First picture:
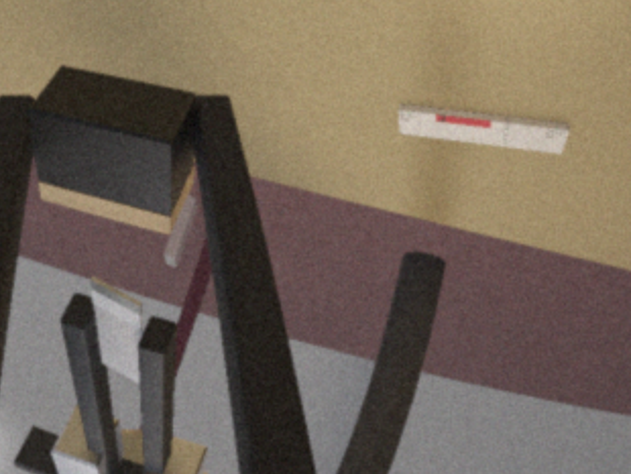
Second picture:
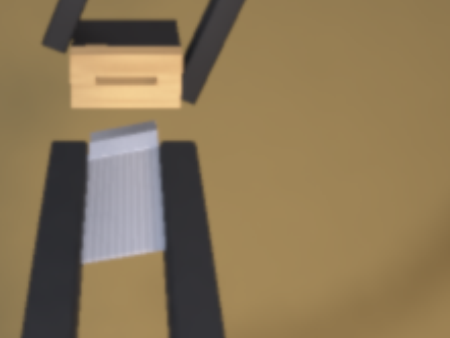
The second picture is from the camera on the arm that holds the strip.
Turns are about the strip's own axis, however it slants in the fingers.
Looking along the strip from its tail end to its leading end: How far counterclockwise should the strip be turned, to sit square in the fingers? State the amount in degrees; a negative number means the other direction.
-13

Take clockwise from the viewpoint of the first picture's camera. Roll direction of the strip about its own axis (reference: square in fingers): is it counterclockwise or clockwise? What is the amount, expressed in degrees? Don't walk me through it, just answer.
Clockwise, 13 degrees

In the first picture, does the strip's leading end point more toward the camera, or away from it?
Toward
